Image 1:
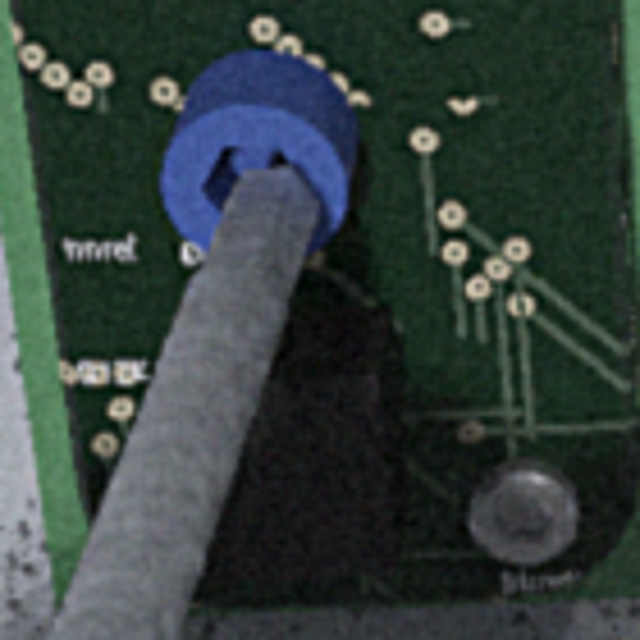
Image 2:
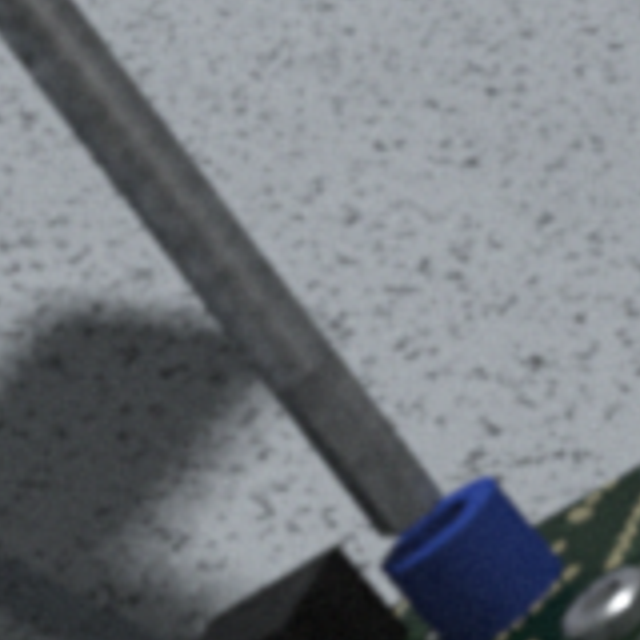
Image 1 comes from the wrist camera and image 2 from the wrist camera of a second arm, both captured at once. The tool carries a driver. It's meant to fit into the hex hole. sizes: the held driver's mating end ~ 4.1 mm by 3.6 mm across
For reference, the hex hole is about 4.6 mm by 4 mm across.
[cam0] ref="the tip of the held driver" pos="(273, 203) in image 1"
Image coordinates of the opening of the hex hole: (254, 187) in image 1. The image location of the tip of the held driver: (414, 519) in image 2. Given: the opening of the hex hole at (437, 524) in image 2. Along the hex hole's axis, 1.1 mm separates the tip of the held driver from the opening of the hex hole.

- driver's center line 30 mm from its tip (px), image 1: (150, 539)
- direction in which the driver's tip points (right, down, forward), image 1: [-0.02, -0.45, 0.89]
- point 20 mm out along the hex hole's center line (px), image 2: (196, 234)
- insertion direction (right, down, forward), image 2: [0.62, 0.73, 0.28]
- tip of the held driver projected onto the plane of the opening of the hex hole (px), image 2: (428, 535)
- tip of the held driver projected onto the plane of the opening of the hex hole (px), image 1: (276, 192)

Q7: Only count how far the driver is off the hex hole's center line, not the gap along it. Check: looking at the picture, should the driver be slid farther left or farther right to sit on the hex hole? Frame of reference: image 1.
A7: Farther left

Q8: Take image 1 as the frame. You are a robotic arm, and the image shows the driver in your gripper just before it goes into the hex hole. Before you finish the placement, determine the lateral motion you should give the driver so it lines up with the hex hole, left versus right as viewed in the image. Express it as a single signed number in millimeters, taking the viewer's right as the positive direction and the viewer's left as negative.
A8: -1.0 mm

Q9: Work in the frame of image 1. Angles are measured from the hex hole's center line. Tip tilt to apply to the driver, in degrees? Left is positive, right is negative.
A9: +2.7°

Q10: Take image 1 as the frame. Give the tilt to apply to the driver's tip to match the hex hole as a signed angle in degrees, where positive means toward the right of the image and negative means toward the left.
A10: -2.7°

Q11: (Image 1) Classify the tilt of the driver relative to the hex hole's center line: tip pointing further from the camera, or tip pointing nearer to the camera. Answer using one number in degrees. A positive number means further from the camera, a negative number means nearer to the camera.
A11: 0.8
